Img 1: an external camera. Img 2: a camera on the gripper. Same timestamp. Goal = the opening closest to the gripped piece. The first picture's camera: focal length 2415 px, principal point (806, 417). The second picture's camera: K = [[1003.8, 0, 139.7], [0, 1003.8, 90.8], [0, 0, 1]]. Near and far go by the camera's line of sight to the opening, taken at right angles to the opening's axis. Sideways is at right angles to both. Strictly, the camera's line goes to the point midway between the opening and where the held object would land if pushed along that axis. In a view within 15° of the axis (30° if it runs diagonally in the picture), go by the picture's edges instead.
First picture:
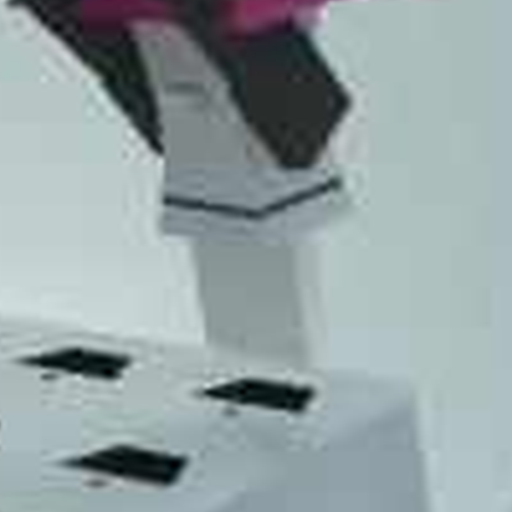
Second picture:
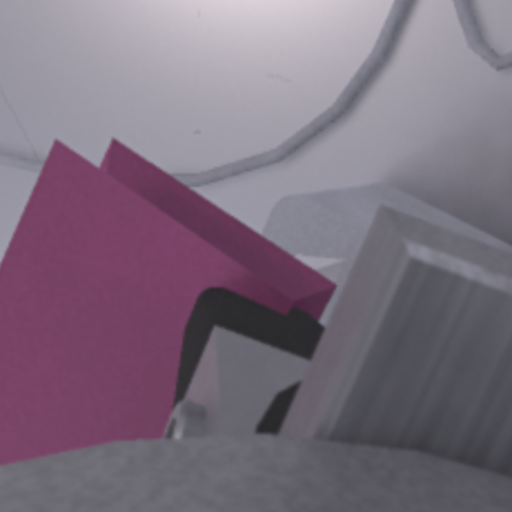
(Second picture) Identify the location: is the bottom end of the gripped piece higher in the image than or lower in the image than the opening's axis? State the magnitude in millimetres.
2.5 mm higher
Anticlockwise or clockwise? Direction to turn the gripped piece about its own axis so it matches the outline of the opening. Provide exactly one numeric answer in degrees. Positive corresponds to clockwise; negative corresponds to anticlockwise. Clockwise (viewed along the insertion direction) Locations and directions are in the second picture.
-4
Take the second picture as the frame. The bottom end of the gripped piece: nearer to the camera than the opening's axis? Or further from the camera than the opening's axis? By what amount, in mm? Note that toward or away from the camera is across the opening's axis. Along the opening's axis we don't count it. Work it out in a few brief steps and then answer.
The second picture: leading end at (302, 297), opening at (289, 317)
The first picture: leading end at (278, 349), opening at (264, 393)
Let g be the gap along the axis, d the offset away from the second picture's camera, and s the offset downward in the second picture
s ≈ -2.5 mm
In the second picture it looks -3.3 mm out along the axis: 0.43 g + 0.9 d + 0.01 s = -3.3
In the first picture it looks 5.9 mm out along the axis: 0.94 g + 0.35 d - 0.02 s = 5.9
Solving: g = 9.2 mm, d = -8.0 mm
=> 8.0 mm nearer
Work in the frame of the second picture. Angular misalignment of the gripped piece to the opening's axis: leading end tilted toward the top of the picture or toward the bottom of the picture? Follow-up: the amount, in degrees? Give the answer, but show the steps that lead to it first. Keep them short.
Leading end at (302, 297)
50 mm back along its center line: (153, 352)
If it were straight, that would be at (153, 352)
The difference has a component of 0.0 px toward the bottom of the picture
At about 7.81 px/mm, that's 0.0 / 7.81 = 0.0 mm
Its back end leans asin(0.0 / 50) = 0° that way
=> 0°
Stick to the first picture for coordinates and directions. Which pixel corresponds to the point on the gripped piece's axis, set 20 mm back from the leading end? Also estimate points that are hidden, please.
(256, 215)
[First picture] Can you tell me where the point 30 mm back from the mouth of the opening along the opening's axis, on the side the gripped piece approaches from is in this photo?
(231, 198)
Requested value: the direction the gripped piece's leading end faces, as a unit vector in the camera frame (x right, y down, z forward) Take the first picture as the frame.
[0.07, 0.92, 0.39]
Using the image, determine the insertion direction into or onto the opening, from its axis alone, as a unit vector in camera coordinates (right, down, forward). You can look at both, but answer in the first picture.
[0.07, 0.92, 0.39]
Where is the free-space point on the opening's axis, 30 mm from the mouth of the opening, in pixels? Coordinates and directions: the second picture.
(214, 347)
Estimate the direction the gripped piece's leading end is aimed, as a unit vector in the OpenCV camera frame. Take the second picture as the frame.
[0.53, 0.03, 0.85]
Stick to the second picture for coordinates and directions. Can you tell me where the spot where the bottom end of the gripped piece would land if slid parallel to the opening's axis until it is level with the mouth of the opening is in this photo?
(322, 290)
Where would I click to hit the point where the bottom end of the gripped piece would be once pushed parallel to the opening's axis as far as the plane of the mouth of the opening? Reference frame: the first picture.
(288, 409)
